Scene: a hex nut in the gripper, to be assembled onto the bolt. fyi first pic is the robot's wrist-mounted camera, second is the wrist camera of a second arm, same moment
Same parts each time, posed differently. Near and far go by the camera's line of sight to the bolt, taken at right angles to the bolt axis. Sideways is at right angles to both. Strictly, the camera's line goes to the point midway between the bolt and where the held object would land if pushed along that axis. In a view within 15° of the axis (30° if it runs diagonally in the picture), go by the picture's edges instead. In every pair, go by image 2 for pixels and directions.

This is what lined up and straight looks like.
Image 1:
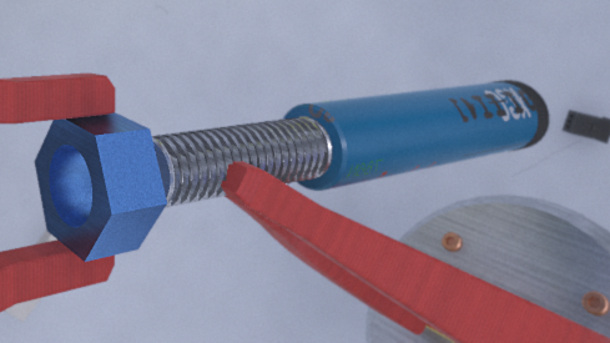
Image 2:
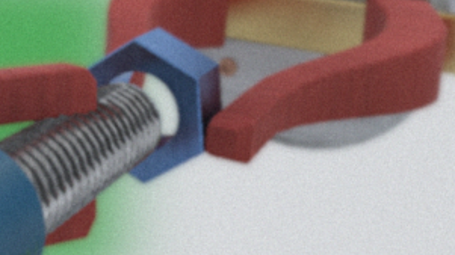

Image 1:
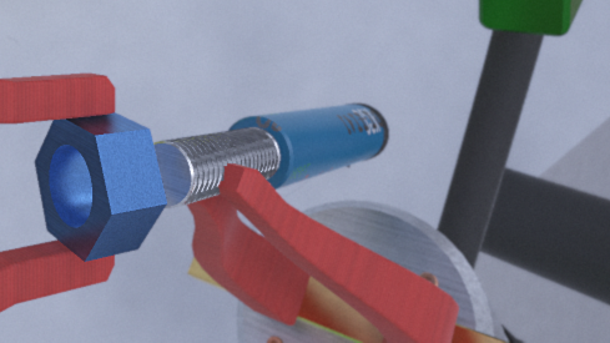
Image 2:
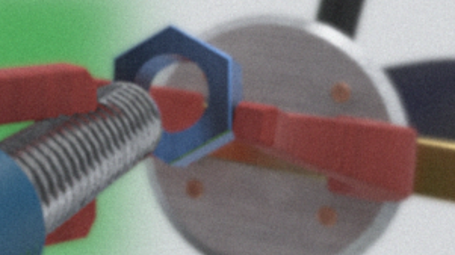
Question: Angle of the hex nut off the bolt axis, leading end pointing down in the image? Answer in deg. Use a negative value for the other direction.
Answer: -19
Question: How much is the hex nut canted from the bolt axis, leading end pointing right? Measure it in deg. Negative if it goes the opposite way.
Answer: +5
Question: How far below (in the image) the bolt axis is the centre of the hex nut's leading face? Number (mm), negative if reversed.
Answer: -1.0
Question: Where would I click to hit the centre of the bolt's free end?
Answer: x=125, y=120

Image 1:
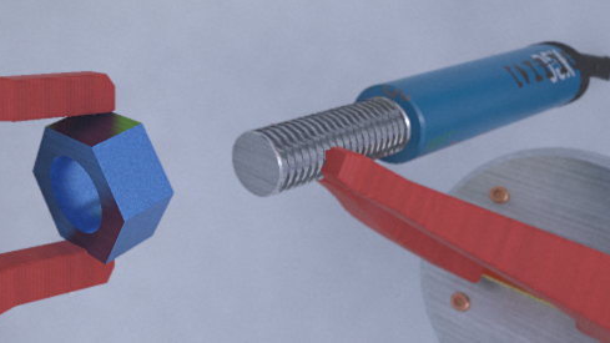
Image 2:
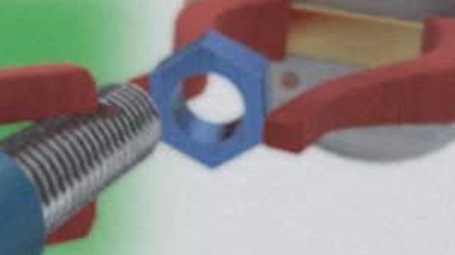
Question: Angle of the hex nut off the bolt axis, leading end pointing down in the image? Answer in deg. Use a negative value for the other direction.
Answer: +4
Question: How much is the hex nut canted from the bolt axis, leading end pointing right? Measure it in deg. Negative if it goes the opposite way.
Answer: +9
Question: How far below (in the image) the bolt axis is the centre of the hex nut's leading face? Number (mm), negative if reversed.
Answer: +4.0
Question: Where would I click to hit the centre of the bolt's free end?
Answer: x=125, y=120

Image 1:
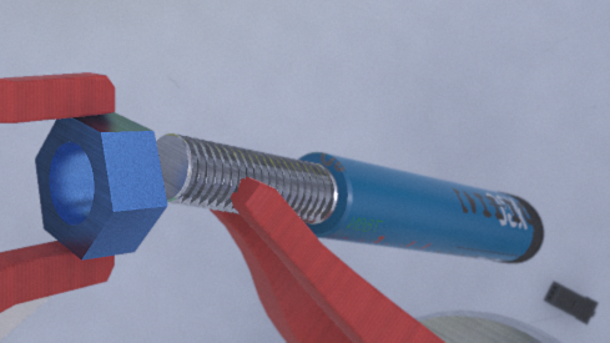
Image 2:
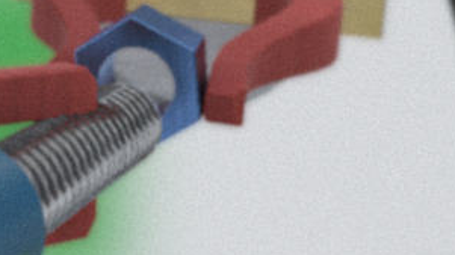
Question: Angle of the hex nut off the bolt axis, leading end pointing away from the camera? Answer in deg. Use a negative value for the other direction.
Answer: -7
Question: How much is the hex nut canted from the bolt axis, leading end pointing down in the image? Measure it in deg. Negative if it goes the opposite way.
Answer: +8
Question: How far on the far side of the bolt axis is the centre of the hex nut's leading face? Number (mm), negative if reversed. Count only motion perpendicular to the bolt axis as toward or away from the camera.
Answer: +0.6
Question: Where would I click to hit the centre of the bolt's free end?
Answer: x=125, y=120

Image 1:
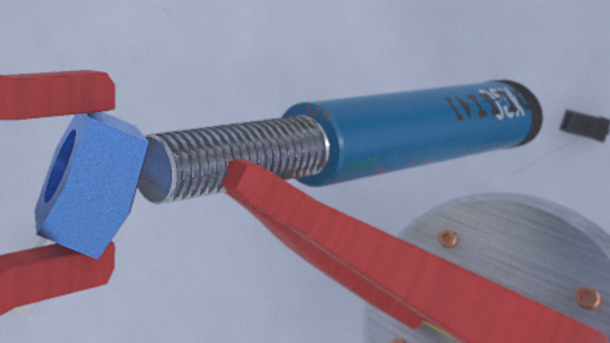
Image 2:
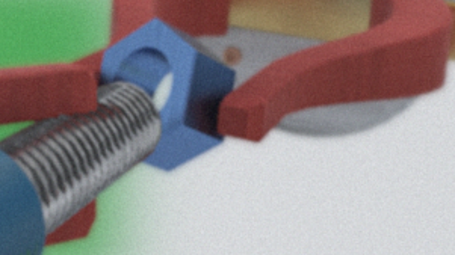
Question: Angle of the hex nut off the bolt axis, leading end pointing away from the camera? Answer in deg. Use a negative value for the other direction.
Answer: +3
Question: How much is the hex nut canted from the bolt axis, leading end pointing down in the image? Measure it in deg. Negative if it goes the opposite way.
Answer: -35
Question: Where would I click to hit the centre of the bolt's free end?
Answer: x=125, y=120
